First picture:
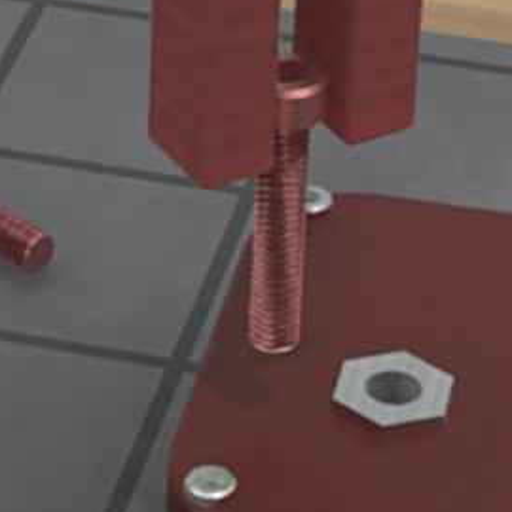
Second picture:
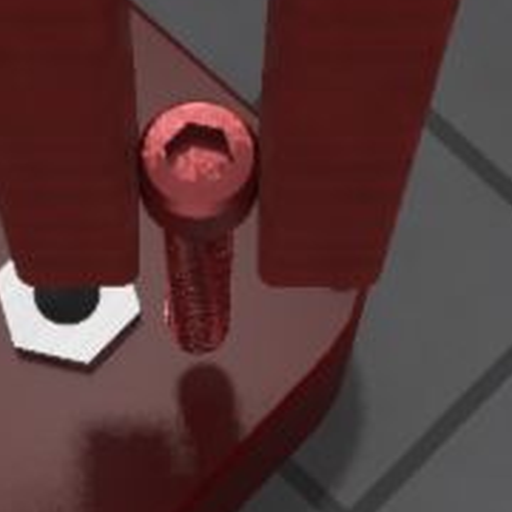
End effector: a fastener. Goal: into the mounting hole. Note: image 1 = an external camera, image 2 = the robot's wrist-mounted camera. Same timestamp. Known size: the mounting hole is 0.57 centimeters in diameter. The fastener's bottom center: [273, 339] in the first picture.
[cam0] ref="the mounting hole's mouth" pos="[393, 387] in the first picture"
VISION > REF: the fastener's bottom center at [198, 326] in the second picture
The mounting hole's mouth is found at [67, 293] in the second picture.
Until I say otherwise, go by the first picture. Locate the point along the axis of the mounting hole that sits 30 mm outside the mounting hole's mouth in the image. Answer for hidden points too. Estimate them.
[411, 131]

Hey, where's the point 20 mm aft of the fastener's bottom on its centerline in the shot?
[282, 168]

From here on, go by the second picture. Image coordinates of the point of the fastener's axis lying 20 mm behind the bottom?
[198, 225]

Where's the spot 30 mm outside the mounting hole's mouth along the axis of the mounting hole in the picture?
[31, 130]

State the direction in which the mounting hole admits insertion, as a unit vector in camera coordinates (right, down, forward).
[0.00, 0.14, 0.99]

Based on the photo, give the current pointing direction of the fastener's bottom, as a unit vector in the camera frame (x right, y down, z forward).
[0.00, 0.15, 0.99]

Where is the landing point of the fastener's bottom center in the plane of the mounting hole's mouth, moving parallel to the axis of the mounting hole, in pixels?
[198, 352]

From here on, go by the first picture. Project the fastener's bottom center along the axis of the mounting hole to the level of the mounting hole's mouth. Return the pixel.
[270, 392]

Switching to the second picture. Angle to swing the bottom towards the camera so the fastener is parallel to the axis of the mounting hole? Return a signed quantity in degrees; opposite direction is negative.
0

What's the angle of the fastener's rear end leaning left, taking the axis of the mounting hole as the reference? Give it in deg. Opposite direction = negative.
0

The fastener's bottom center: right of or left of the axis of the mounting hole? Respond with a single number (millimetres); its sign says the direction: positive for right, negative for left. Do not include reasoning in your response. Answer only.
10.4

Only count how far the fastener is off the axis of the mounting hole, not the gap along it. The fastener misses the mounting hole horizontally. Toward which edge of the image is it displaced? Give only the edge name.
right

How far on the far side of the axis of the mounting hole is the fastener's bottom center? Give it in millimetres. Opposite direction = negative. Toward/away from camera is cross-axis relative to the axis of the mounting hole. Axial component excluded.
-6.4

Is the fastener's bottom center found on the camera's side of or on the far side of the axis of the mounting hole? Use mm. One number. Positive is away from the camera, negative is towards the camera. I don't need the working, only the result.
-6.4

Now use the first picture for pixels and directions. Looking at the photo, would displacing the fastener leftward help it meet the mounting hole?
No

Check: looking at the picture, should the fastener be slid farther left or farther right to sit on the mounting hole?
Farther right

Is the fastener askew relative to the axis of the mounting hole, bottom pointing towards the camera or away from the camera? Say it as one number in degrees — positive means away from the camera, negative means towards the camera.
0

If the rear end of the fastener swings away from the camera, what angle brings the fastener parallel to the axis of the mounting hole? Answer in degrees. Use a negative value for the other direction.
0
